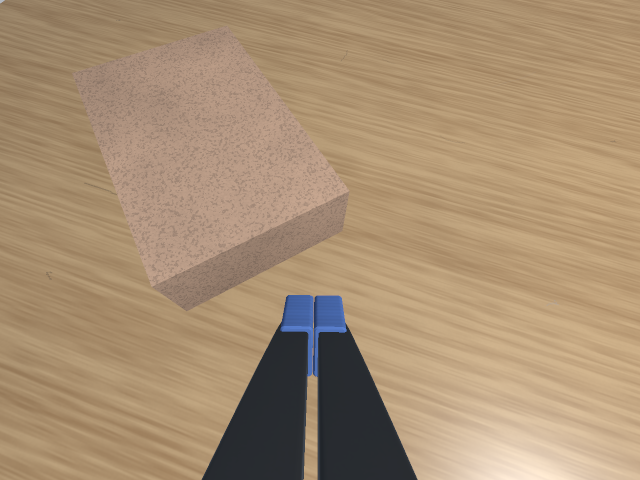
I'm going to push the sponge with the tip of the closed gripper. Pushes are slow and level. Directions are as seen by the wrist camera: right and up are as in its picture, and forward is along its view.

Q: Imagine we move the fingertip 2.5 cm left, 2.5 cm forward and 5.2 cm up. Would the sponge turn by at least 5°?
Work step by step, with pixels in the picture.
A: The push goes from (313, 317) to (253, 174).
In the picture, it goes mostly up.
The center of mass is at (209, 153). Projected to the push's height, it's at (213, 163).
The push's line passes right of the center of mass.
Pushing up, right of the center of mass, turns it counterclockwise.
Answer: Yes
